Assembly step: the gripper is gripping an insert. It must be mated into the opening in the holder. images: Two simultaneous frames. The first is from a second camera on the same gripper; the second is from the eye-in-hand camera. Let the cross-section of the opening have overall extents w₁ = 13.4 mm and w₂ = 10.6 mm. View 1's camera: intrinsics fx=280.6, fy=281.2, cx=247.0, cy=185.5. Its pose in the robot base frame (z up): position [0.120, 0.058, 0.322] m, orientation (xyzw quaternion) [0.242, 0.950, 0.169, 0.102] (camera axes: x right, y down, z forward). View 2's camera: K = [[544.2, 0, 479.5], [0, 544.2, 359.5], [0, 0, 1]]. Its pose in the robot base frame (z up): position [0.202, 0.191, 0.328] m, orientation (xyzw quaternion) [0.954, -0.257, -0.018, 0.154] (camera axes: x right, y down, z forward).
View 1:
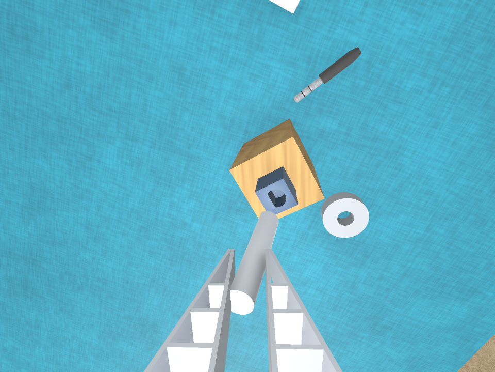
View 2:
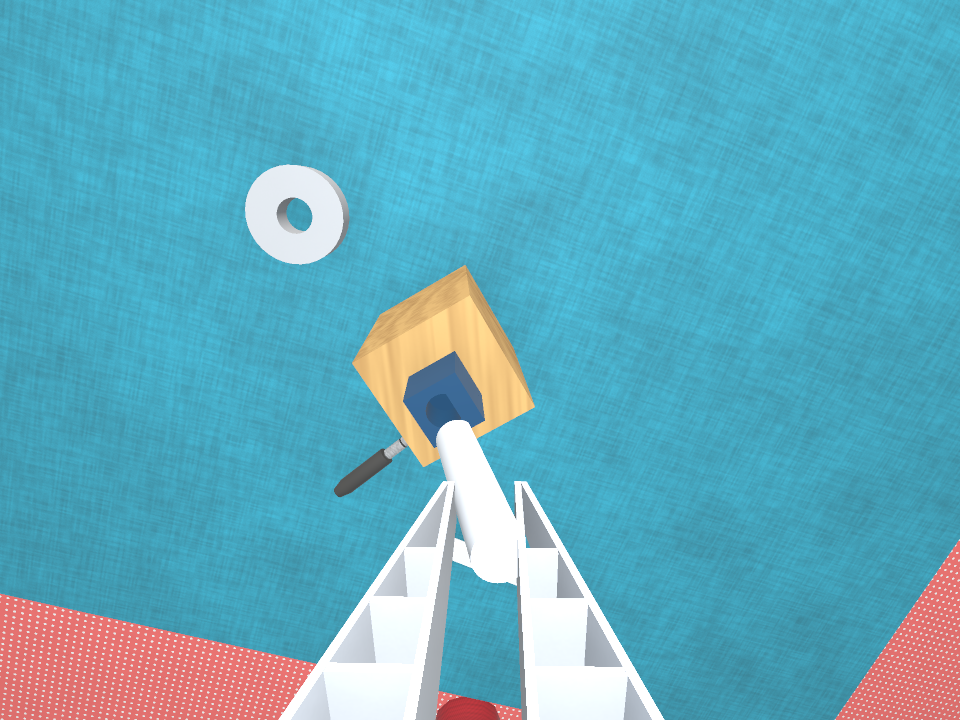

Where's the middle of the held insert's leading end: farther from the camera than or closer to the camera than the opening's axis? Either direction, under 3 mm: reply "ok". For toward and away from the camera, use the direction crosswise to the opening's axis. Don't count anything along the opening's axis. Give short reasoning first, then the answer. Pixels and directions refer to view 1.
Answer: View 1: tip at (267,220), opening at (276,198)
View 2: tip at (457,439), opening at (444,411)
Let g be the gap along the axis, d the offset away from view 1's camera, and s the offset to the right in view 1
s ≈ -4.4 mm
In view 1 it looks 13.3 mm out along the axis: 0.41 g + 0.91 d + 0.03 s = 13.3
In view 2 it looks 8.7 mm out along the axis: 0.39 g - 0.92 d + 0.03 s = 8.7
Solving: g = 27.9 mm, d = 2.2 mm
So: ok

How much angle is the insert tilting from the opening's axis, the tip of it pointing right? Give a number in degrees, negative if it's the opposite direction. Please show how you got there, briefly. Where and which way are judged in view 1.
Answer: Tip at (267,220)
50 mm back along its center line: (246,280)
If it were straight, that would be at (262,276)
The difference has a component of 16.3 px left
At about 2.3 px/mm, that's 16.3 / 2.3 = 7.1 mm
Its rear end leans asin(7.1 / 50) = 8° that way, so its tip points right
So: 8

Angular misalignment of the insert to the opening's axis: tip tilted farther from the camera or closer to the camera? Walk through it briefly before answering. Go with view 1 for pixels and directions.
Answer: If it were straight, the insert would be seen about 29° from end-on
It's seen about 34° from end-on
Its rear end leans 34 - 29 = 5° farther from the camera, so its tip points closer to the camera
So: closer

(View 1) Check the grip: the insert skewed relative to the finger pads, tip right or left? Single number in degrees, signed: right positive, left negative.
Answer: 13

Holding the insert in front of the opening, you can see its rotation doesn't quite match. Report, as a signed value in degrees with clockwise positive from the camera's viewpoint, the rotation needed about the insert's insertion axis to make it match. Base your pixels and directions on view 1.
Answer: -29 degrees

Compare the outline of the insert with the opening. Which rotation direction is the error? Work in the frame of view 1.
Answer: Clockwise

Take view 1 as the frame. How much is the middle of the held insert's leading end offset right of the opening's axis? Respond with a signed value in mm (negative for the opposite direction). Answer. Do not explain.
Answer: -4.4

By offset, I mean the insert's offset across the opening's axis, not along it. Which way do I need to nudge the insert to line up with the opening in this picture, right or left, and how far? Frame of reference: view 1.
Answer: Right, 4.4 mm
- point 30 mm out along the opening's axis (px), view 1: (275,219)
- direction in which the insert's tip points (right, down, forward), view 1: [0.25, -0.42, 0.87]
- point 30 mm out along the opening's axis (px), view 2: (442,449)
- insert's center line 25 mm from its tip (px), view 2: (470,474)
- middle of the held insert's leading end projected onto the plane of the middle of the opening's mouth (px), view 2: (456,405)
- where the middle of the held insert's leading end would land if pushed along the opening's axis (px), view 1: (269,200)
